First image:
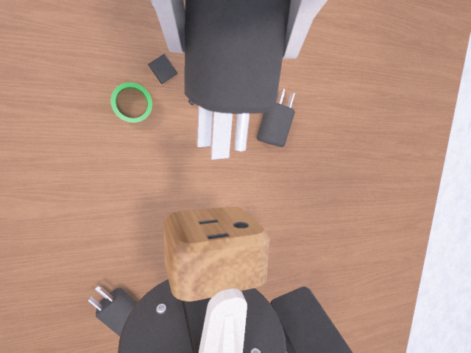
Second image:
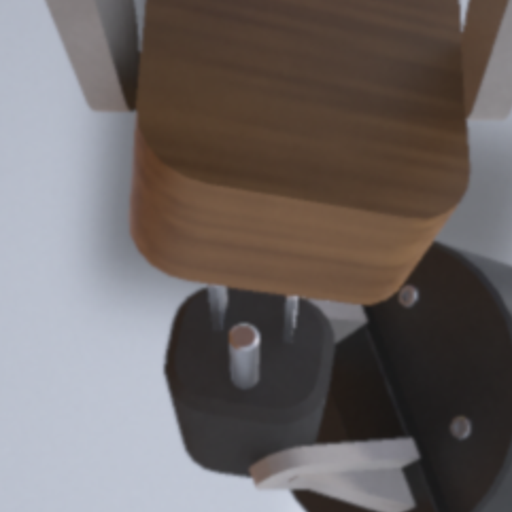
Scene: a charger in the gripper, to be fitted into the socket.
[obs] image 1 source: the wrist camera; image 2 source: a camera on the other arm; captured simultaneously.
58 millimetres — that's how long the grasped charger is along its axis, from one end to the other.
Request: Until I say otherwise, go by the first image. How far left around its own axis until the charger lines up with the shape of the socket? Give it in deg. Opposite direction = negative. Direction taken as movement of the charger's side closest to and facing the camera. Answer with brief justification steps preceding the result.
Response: Across its tip, its midline runs from [203, 153] to [244, 149]
Matched to the socket, that would run from [202, 152] to [246, 150]
So it's rolled about 8° right
So: +8

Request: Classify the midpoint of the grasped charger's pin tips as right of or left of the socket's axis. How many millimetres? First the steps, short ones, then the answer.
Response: Tip at [225, 151], socket at [226, 226]
Gap along the axis ≈ 28.0 mm
Pushed straight in, it lands at [223, 223]
Its miss has a component of 3.2 px left
Scale that way ≈ 2.63 px/mm
Offset = 3.2 / 2.63 = 1.2 mm
So: 1.2 mm left

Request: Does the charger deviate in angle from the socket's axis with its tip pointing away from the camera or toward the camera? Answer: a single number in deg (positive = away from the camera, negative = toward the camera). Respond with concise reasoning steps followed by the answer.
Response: Tip at [225, 151]
30 mm back along its center line: [231, 61]
If it were straight, that would be at [227, 62]
The difference has a component of 2.7 px toward the camera
At about 0.51 px/mm, that's 2.7 / 0.51 = 5.3 mm
Its tail end leans asin(5.3 / 30) = 10° that way, so its tip points away from the camera
So: +10

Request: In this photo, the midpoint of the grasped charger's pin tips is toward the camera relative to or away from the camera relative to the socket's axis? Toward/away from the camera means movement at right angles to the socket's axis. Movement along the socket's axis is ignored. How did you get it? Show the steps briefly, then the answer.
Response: The first image: tip at [225, 151], socket at [226, 226]
The second image: tip at [250, 303], socket at [315, 200]
Let g be the gap along the axis, d the offset away from the first image's camera, and s the offset to the right in the first image
s ≈ -1.2 mm
In the first image it looks 26.7 mm out along the axis: 0.91 g + 0.41 d = 26.7
In the second image it looks -3.1 mm across the axis (right is positive): -0.78 d + 0.62 s = -3.1
Solving: g = 28.0 mm, d = 3.0 mm
So: Away

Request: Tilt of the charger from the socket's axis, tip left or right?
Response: Left
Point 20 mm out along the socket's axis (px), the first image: [227, 175]
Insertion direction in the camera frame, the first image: [-0.04, 0.97, 0.24]
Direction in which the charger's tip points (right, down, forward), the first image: [-0.09, 0.91, 0.41]
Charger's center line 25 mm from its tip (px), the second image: [250, 367]
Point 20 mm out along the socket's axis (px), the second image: [280, 281]
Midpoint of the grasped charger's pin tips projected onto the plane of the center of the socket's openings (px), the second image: [290, 195]

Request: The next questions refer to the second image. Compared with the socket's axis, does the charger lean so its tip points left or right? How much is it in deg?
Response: 10 degrees left

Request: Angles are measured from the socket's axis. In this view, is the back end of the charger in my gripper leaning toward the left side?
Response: No

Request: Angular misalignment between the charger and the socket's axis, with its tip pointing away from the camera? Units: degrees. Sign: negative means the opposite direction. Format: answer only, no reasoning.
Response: -4
